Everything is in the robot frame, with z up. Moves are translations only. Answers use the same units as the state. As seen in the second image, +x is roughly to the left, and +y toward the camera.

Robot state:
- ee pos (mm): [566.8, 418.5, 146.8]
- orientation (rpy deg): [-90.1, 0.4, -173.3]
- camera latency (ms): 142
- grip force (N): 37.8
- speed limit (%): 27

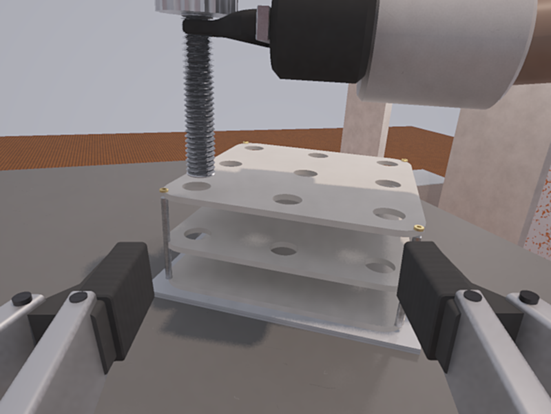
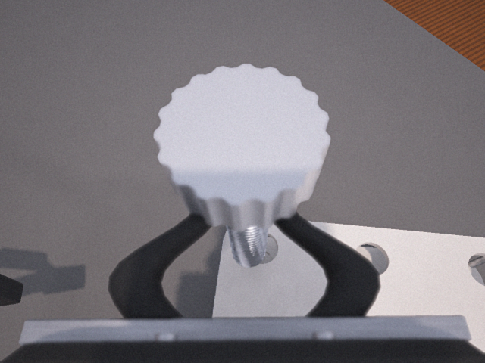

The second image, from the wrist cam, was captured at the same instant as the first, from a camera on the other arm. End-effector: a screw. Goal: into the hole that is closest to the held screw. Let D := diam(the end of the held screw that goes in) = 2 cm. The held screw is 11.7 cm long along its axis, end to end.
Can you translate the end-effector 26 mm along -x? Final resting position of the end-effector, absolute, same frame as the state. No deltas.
[540.8, 418.5, 146.8]
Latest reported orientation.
[-90.1, 0.4, -173.3]
